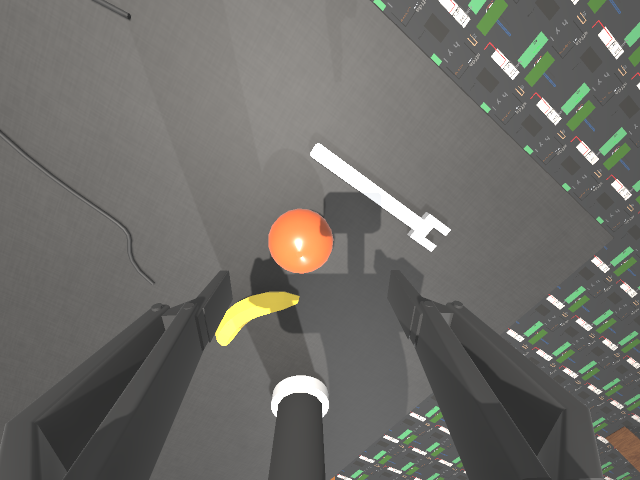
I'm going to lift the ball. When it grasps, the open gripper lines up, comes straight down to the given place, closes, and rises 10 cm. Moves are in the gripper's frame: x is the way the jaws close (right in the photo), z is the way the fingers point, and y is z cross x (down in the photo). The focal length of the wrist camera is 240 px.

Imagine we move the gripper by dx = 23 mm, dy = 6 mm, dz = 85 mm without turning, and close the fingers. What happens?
A finger hits the ball on the way in.

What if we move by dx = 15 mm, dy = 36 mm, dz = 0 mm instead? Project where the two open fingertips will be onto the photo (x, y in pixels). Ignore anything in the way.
(258, 327) and (403, 326)

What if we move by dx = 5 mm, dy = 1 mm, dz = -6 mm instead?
(236, 291) and (399, 290)

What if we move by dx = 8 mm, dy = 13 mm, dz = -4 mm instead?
(243, 305) and (399, 304)

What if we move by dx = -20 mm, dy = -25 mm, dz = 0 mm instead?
(194, 250) and (363, 250)
